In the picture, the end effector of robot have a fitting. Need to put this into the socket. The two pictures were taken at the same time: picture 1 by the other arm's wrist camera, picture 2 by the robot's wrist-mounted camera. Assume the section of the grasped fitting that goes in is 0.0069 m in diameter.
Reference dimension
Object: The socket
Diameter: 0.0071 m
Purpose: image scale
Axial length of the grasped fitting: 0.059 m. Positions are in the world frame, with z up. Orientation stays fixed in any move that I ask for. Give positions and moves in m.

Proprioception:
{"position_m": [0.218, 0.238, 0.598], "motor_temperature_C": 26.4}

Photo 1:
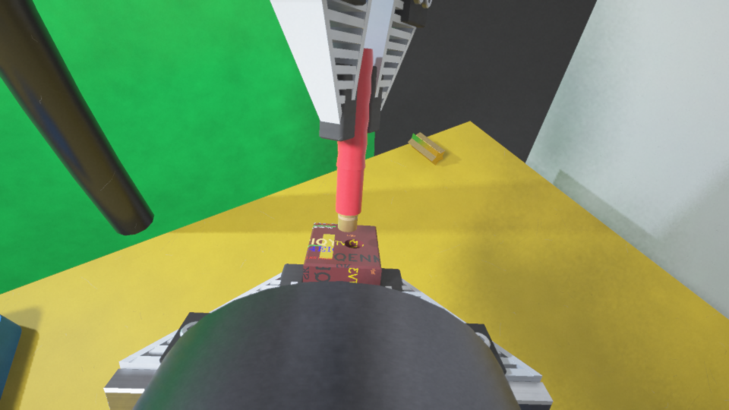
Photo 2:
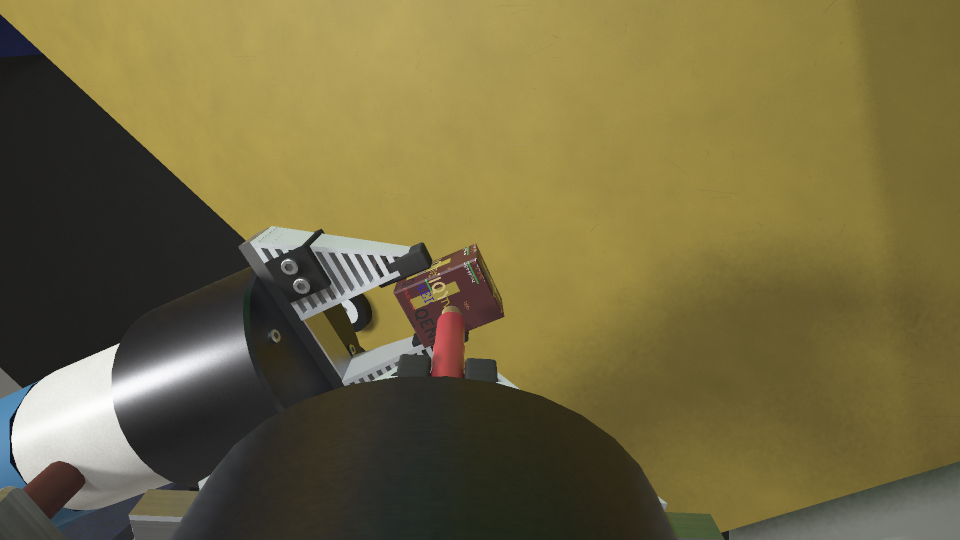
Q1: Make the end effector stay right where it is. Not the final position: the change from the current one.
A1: [0.000, 0.000, 0.000]
